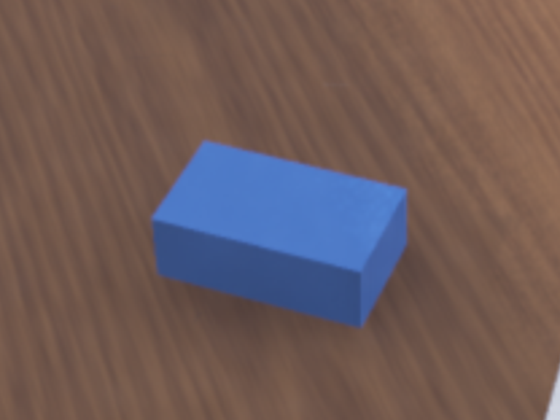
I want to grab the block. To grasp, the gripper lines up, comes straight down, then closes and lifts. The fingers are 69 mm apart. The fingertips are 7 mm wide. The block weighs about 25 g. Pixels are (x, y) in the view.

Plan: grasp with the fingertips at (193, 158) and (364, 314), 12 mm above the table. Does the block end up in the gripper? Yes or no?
Yes
